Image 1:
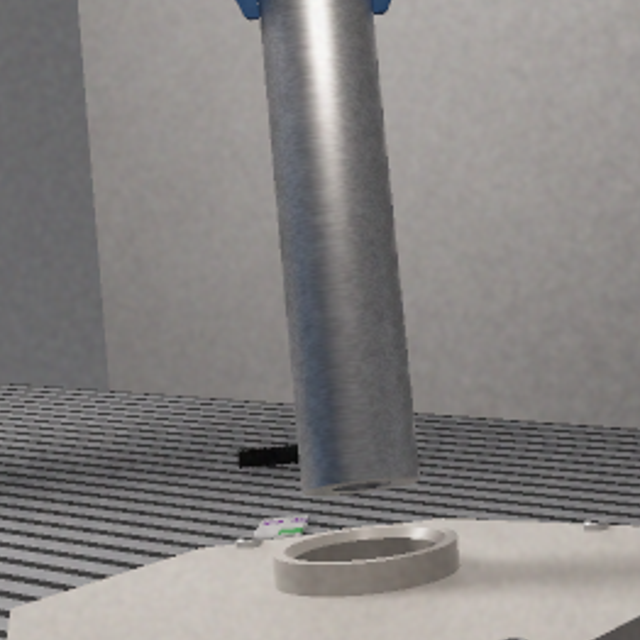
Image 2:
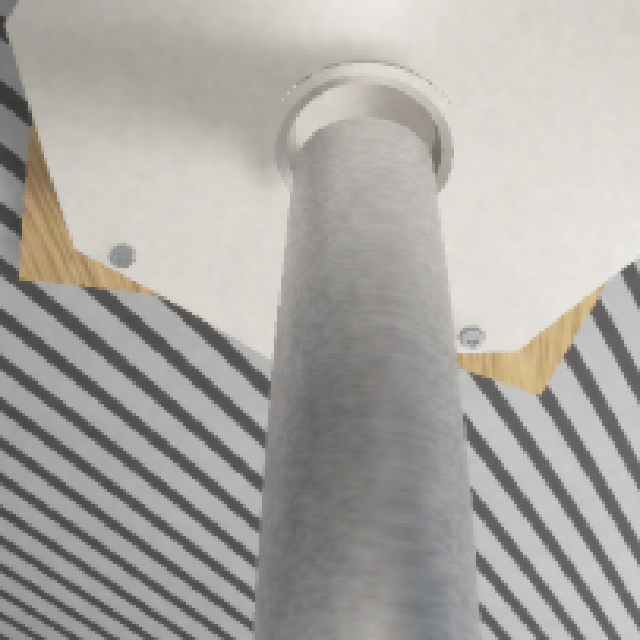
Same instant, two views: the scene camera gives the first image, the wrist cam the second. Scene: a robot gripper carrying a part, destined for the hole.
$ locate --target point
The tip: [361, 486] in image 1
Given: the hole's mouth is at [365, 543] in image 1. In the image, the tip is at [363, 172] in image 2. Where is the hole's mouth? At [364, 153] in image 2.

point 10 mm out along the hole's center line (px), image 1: [362, 497]
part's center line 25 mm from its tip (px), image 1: [350, 371]
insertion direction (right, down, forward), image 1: [0.06, 1.00, 0.07]
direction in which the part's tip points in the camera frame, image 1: [0.14, 0.97, -0.20]
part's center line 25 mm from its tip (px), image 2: [364, 248]
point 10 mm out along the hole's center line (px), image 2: [364, 164]
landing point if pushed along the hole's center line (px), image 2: [364, 158]
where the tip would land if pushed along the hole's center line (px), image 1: [365, 542]

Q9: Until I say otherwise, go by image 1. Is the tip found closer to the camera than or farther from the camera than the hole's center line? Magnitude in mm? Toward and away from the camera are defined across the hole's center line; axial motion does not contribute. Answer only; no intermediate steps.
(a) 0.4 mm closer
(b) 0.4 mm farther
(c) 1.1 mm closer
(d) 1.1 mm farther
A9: d

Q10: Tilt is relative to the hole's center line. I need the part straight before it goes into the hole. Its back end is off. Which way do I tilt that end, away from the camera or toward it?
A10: Toward the camera.

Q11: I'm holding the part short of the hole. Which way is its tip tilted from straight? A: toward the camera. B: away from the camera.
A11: A

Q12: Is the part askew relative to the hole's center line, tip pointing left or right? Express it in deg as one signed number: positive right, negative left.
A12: 1
